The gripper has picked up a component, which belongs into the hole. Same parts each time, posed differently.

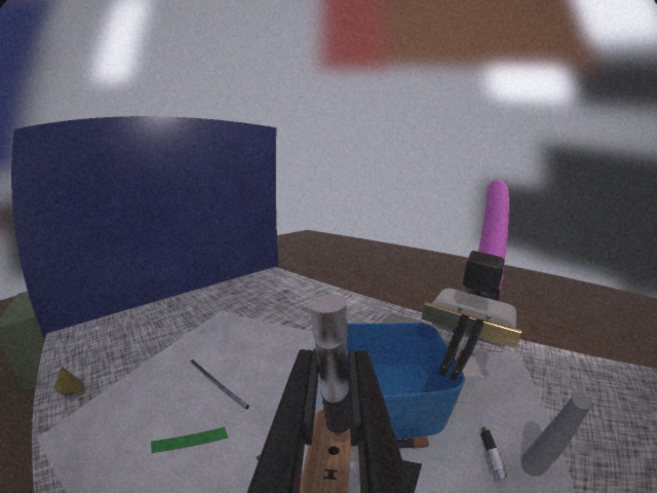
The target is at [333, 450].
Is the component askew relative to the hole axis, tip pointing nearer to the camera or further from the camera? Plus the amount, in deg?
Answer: 3° further
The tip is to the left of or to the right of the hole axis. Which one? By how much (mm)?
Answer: 2.2 mm right
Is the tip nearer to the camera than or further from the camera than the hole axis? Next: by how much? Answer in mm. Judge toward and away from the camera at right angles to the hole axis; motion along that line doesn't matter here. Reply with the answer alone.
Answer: 3.2 mm nearer
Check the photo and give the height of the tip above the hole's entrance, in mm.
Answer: 24.0

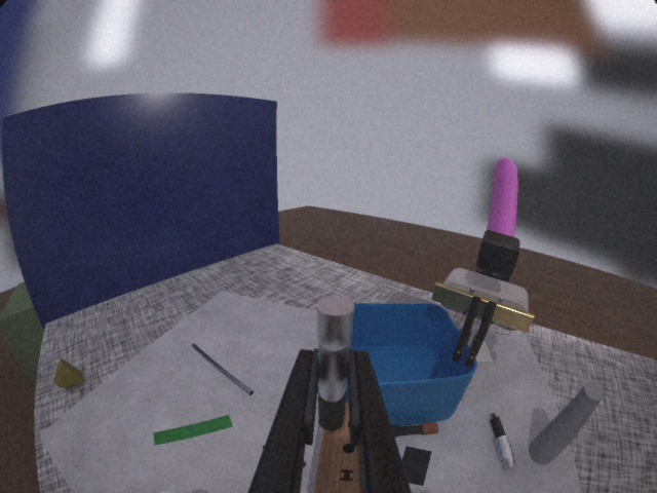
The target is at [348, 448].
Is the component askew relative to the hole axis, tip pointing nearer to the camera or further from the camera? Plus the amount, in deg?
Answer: 0°
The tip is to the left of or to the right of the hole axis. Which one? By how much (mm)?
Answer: 9.3 mm left
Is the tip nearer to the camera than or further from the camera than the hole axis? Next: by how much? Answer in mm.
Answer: 3.6 mm further
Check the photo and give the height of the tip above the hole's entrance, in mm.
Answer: 13.9

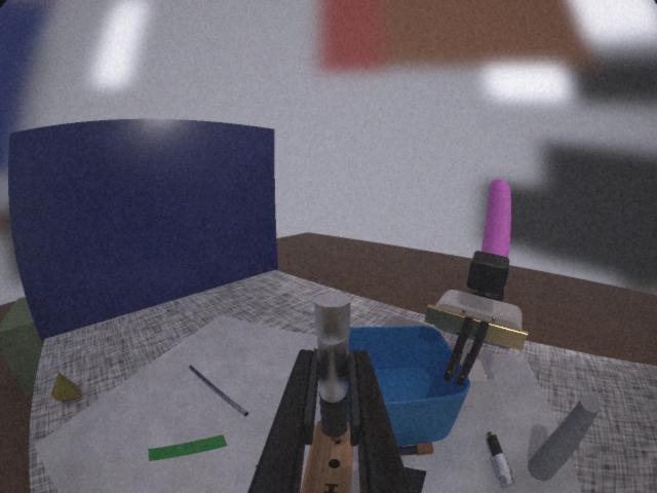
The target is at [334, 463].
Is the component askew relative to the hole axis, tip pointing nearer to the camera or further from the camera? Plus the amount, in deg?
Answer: 1° nearer
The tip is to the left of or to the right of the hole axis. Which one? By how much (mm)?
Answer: 0.2 mm left
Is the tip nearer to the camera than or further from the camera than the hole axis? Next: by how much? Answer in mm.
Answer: 2.8 mm further
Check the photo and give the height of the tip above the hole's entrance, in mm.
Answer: 22.4

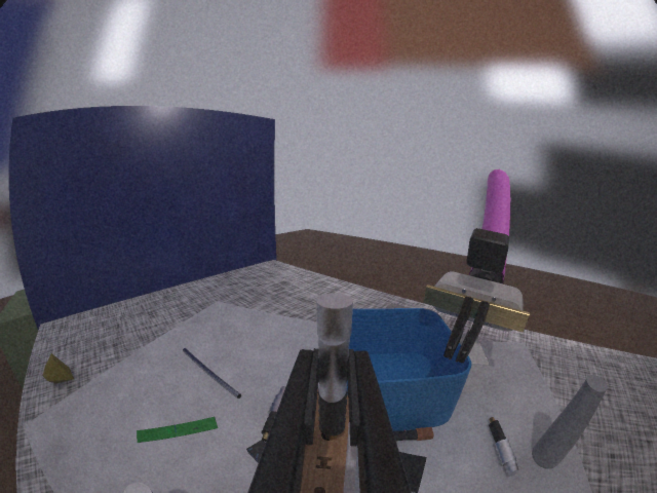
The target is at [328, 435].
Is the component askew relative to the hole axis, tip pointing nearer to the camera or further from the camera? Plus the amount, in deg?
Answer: 0°
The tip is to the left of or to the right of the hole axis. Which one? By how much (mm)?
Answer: 1.7 mm right
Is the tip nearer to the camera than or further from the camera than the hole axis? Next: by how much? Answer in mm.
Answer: 0.0 mm
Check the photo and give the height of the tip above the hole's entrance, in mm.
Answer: 0.1
